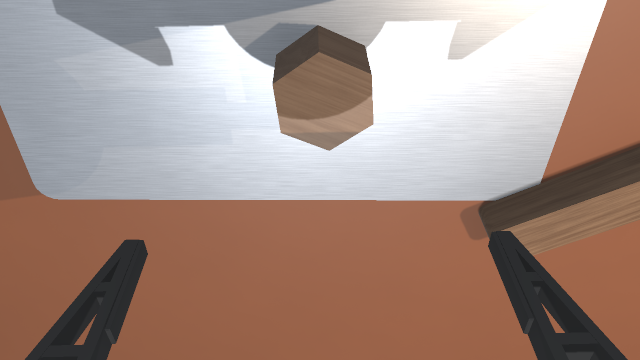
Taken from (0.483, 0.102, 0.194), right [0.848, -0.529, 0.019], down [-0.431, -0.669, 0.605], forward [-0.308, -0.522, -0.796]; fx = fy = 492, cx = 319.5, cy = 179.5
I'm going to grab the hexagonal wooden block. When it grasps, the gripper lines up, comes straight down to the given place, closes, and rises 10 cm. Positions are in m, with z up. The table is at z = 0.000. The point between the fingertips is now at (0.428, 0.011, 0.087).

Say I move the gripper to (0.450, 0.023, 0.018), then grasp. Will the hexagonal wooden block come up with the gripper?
Yes

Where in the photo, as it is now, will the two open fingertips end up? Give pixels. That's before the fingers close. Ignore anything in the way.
(213, 80) and (480, 74)

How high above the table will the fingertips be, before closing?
0.018 m
